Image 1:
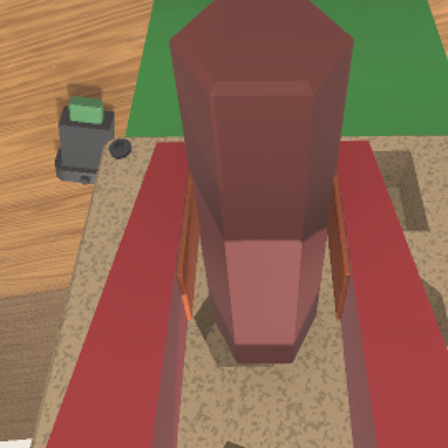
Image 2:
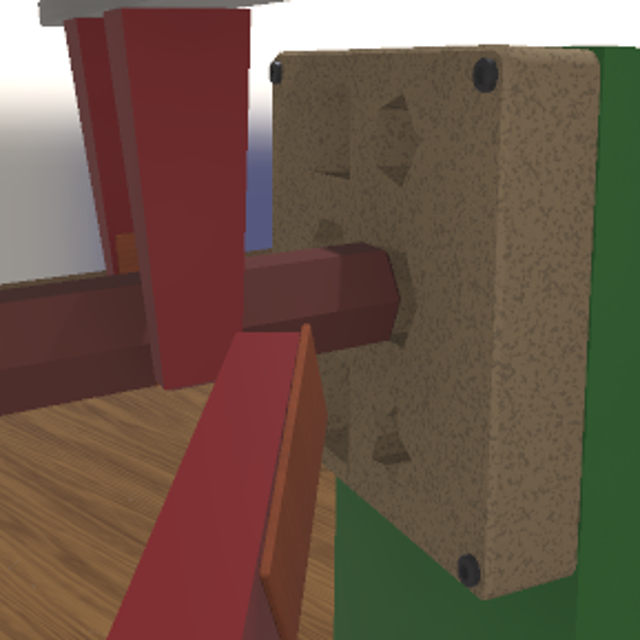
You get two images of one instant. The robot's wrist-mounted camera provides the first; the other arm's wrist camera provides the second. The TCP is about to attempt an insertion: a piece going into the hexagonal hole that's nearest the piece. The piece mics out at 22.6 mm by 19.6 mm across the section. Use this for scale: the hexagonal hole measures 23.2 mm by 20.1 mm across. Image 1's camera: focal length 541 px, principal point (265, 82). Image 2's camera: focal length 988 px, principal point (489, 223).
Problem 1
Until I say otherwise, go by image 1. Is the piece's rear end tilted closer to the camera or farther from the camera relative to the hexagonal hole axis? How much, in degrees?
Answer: farther, 4°
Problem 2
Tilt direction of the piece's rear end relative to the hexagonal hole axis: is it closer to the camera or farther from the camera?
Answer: farther
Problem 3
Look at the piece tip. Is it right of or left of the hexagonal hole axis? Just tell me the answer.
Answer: right
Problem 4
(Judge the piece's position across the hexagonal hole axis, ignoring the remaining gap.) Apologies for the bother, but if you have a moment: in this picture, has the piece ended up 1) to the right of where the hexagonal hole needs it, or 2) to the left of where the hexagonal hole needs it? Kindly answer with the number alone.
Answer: 1
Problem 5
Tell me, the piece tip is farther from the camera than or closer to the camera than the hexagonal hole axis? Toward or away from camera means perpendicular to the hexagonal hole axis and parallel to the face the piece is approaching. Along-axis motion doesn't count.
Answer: closer
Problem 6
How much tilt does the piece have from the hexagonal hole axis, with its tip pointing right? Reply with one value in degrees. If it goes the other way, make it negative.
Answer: 0
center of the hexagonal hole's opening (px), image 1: (246, 317)
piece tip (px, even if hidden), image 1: (264, 318)
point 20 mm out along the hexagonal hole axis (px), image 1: (243, 279)
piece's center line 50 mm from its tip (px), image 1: (262, 178)
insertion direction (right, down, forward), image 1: [0.00, 0.69, 0.73]
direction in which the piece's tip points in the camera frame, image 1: [0.00, 0.73, 0.68]
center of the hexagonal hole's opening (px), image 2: (391, 295)
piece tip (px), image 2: (379, 289)
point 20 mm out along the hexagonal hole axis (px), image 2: (303, 303)
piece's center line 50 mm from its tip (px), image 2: (141, 328)
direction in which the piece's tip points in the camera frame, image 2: [0.84, -0.11, 0.53]
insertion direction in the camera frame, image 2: [0.84, -0.04, 0.53]
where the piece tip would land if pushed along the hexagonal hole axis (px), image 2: (383, 289)
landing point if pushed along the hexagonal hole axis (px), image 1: (264, 319)
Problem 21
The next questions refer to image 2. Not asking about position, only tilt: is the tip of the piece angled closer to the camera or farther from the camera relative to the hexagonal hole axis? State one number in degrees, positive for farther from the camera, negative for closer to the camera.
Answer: -1
